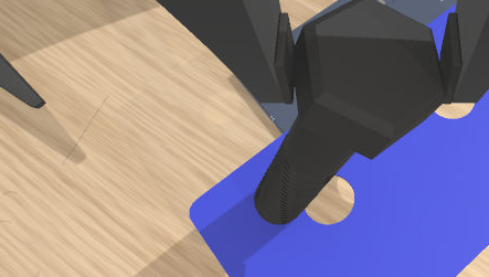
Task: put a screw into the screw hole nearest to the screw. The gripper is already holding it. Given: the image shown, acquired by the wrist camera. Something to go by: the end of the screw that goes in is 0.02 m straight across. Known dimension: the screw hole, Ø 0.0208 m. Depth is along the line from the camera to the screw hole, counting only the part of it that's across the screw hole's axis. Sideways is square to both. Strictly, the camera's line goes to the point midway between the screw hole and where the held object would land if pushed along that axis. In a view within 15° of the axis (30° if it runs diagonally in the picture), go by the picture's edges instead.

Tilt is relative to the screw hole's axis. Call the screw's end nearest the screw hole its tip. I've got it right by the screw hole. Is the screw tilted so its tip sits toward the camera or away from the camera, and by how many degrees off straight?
Tip away from the camera, 11.3°

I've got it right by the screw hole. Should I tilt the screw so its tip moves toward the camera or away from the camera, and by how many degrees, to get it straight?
Tip toward the camera, 11.3°
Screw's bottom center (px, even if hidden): (278, 200)
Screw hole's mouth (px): (328, 198)
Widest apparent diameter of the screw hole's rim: 52 px
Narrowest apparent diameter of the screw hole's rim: 49 px
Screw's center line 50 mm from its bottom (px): (307, 159)
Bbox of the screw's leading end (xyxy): [255, 177, 301, 223]
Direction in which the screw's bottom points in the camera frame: [-0.32, 0.47, 0.83]
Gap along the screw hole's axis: 5.6 mm
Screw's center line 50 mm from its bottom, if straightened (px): (250, 152)
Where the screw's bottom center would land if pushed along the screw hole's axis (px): (281, 204)
